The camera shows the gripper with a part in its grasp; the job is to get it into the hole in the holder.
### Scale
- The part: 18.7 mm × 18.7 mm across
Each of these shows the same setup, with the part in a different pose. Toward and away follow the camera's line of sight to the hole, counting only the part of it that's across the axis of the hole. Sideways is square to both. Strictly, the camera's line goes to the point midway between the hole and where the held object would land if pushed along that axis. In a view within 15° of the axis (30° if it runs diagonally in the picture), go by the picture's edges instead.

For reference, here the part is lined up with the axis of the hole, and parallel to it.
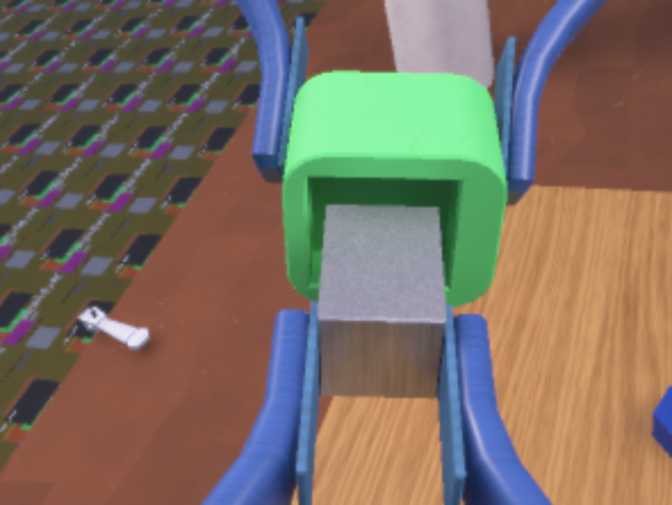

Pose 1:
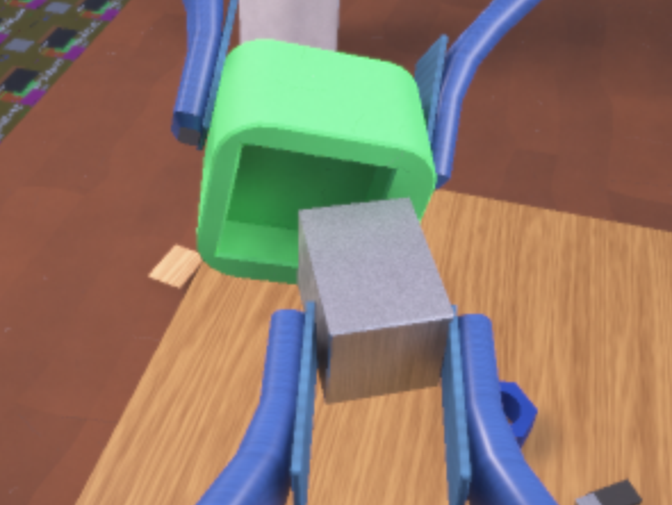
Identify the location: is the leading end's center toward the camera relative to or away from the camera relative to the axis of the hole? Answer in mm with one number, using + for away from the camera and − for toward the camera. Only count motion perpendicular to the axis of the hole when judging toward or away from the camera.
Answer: 2.6
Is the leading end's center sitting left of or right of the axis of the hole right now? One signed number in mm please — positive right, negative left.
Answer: 8.1
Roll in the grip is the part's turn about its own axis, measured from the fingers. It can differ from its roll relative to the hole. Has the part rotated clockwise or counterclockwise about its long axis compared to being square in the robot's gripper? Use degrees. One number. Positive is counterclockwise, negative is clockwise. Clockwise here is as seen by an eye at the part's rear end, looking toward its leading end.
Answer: -3
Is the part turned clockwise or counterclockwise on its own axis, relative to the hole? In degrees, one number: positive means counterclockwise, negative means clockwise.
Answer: 12
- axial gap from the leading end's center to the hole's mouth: 4.8 mm

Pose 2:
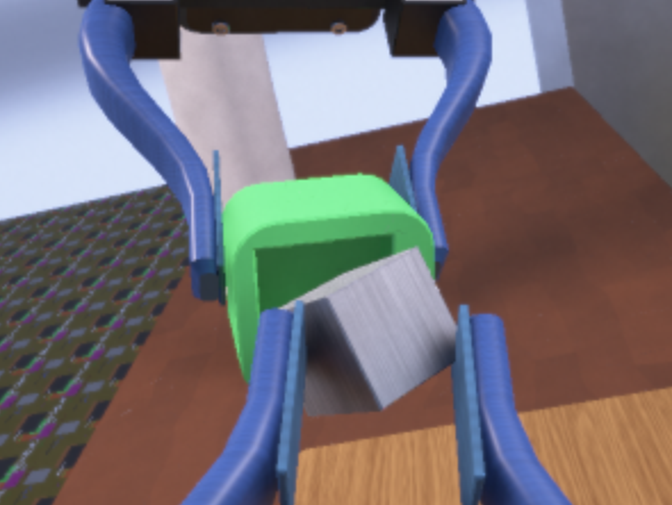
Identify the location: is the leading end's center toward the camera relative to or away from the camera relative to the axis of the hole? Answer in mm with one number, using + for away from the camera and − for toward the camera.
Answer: 1.4
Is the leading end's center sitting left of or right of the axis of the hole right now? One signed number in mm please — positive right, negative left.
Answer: -3.2
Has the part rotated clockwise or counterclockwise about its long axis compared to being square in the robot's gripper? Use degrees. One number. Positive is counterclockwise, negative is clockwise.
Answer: 32
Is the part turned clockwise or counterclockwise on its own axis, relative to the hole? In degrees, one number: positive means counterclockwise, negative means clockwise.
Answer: 16
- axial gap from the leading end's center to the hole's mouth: 9.5 mm

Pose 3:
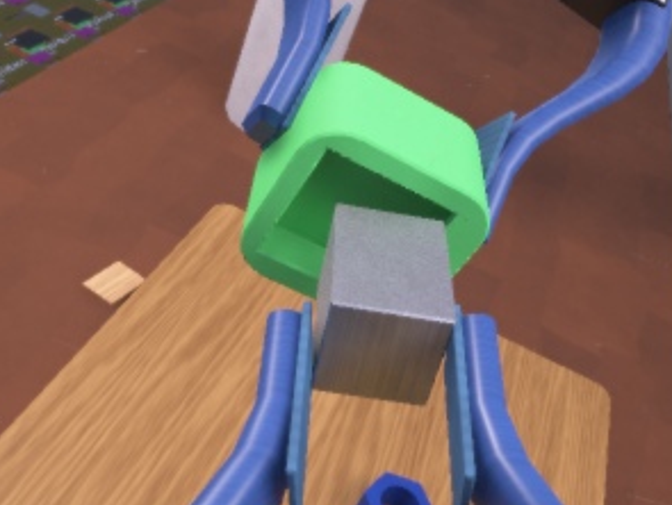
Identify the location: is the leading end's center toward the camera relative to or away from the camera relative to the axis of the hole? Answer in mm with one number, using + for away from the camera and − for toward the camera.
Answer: 1.0
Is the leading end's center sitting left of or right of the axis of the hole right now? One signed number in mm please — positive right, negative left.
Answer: 4.5
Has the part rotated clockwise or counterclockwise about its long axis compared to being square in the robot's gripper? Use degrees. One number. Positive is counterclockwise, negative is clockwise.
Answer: -11
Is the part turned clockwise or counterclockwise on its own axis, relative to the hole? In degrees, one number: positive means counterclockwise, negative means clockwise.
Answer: 19
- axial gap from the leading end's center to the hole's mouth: 4.6 mm

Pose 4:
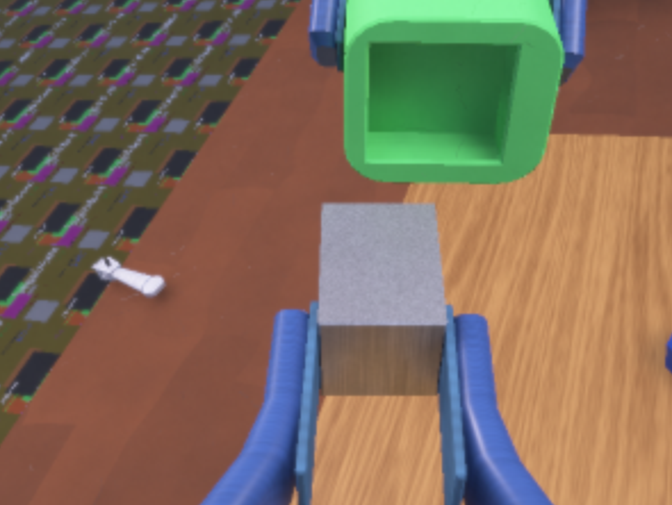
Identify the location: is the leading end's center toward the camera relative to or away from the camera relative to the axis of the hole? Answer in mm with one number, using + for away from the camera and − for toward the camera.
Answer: 12.3
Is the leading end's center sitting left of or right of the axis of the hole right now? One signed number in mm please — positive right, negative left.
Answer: -12.1
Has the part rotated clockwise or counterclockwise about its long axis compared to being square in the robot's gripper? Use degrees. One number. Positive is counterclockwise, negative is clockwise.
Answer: 0
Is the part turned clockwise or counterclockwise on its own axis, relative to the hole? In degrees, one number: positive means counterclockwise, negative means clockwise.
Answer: 0
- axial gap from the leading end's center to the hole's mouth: 21.5 mm
